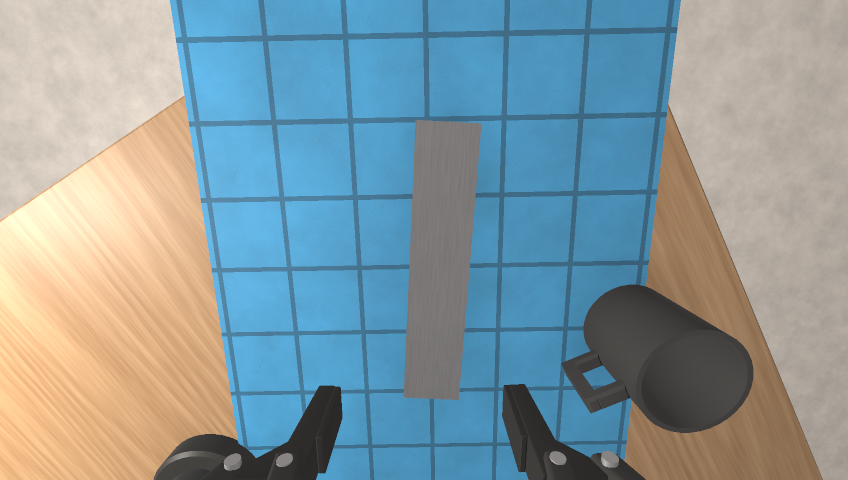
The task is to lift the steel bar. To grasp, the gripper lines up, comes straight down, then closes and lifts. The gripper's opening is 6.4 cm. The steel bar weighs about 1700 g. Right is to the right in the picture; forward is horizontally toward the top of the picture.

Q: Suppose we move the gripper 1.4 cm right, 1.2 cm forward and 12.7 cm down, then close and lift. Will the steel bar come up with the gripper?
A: No

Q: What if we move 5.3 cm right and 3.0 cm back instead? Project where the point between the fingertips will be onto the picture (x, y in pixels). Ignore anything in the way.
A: (549, 464)

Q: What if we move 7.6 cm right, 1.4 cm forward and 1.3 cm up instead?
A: (635, 391)
